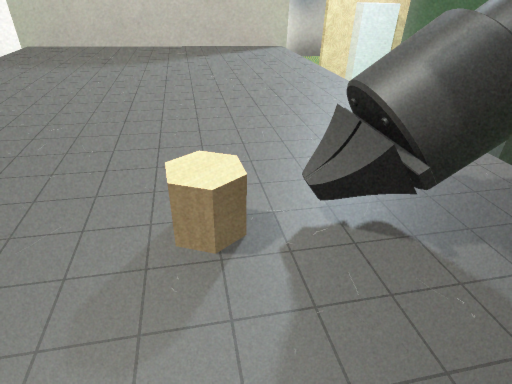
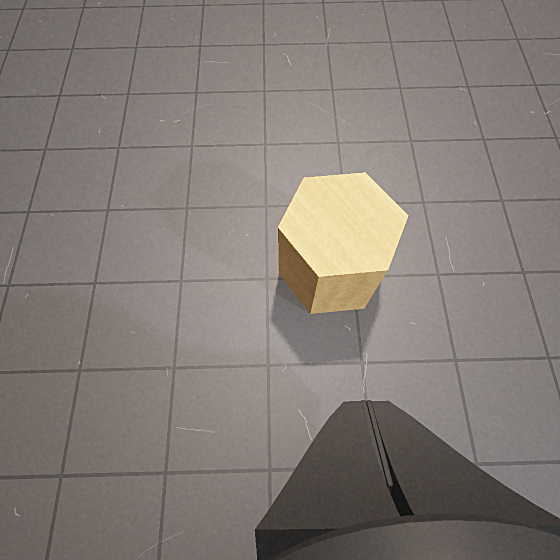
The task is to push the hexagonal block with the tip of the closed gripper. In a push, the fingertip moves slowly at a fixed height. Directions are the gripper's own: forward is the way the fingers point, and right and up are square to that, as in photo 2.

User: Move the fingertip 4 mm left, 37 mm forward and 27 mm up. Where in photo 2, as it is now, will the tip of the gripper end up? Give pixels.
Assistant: (340, 280)

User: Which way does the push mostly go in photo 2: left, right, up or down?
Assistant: up

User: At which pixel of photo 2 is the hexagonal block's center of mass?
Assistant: (336, 247)

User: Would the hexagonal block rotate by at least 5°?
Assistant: No.
